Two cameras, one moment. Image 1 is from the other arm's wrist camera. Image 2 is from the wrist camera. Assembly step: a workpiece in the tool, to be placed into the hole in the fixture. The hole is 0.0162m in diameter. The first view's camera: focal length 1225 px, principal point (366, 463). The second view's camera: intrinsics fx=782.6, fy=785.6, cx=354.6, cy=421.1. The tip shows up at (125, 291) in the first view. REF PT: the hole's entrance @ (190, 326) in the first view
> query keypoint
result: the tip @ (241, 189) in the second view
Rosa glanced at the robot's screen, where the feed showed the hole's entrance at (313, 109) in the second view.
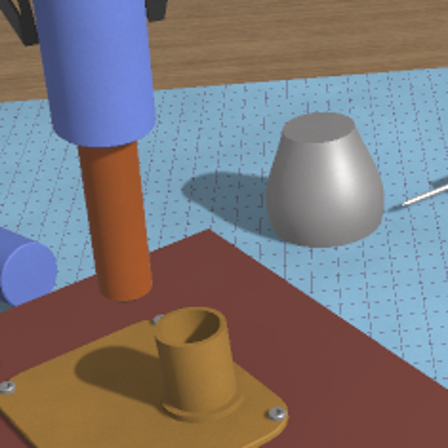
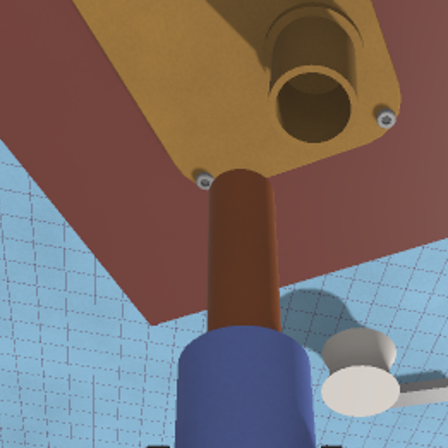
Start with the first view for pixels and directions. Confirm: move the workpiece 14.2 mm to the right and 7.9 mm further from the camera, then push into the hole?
Not yet. Swing the workpiece's tail end 4° to the left and 5° further from the camera, pivoting on its tip. Then make that move, and slide it straight in.
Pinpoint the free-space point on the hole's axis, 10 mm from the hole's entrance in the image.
(184, 293)
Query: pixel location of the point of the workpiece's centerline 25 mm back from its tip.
(114, 203)
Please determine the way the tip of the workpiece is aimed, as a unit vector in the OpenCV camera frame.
[-0.03, 0.73, 0.69]
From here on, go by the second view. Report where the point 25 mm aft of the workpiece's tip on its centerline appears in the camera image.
(243, 279)
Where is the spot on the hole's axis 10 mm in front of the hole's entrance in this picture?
(312, 135)
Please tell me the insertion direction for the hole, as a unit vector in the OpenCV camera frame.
[-0.02, -0.79, 0.62]
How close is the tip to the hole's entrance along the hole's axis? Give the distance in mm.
18.4 mm
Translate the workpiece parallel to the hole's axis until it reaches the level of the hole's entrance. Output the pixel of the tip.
(247, 138)
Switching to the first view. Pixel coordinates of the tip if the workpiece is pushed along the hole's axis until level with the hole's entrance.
(139, 352)
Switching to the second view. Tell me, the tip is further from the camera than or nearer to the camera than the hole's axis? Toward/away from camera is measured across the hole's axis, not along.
Further
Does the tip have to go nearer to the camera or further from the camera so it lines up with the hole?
Nearer
